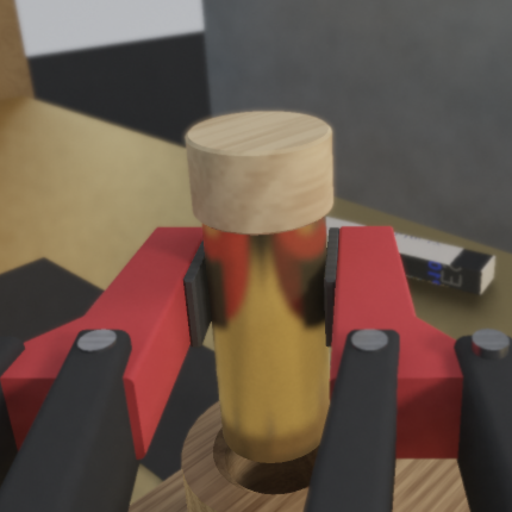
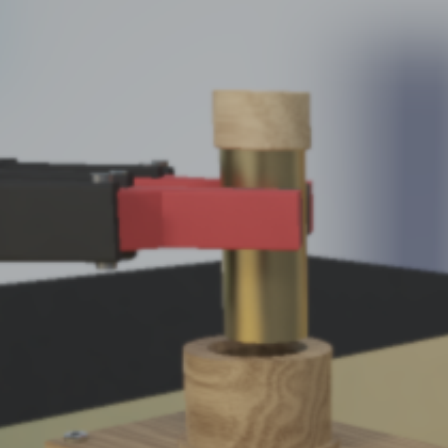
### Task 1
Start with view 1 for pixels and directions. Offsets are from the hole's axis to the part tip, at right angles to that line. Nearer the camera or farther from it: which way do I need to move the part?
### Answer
Nearer the camera.
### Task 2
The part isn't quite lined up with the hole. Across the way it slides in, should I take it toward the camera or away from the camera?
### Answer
toward
